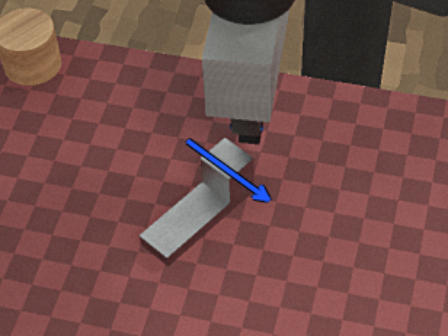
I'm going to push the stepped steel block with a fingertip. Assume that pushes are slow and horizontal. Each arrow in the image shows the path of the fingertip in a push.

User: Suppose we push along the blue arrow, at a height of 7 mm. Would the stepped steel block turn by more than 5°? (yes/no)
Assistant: yes

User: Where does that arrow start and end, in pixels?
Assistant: From [188, 141] to [267, 198]
